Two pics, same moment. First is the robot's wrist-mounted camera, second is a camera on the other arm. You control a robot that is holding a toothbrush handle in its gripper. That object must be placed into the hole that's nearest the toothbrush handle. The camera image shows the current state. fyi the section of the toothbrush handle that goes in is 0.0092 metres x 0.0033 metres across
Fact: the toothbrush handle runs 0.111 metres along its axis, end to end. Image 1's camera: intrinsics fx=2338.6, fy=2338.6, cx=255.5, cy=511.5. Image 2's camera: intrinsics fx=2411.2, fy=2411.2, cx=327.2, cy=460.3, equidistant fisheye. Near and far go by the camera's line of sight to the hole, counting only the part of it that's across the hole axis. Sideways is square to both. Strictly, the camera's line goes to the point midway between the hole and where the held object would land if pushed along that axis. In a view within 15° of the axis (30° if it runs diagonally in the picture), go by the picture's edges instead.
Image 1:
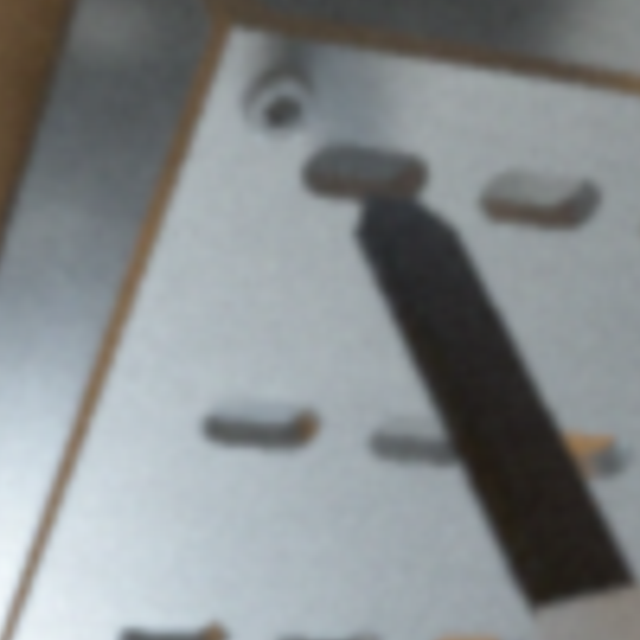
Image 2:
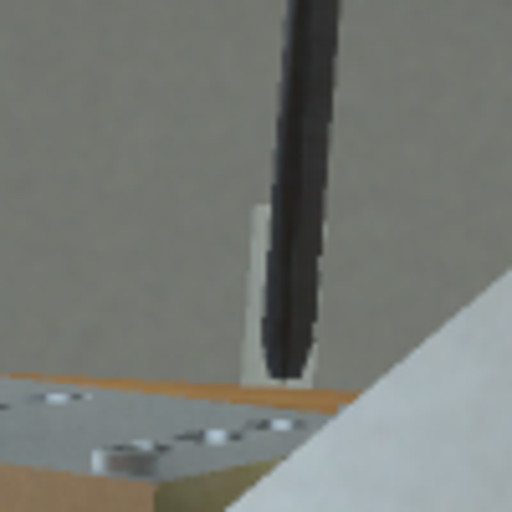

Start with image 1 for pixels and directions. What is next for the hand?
Move the toothbrush handle 0.0009 m left. Then guide it straight in.
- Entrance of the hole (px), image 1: (366, 176)
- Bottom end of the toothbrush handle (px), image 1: (392, 206)
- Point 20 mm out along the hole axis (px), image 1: (438, 327)
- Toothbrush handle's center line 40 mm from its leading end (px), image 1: (559, 546)
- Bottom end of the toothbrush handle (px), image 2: (285, 378)
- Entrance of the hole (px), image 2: (278, 424)
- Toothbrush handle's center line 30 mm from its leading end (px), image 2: (307, 89)
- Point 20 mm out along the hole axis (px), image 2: (293, 233)
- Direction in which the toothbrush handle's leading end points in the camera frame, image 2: [-0.08, 0.99, 0.12]
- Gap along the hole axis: 0.0050 m
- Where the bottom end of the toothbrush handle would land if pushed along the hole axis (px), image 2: (281, 425)
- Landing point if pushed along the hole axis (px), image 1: (375, 170)
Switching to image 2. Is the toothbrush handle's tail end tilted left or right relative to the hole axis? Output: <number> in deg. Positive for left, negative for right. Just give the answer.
0
